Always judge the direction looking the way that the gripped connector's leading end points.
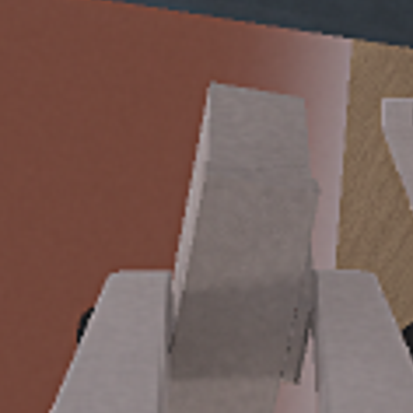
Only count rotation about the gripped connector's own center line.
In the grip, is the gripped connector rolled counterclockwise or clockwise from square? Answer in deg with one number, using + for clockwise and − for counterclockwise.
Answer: 11
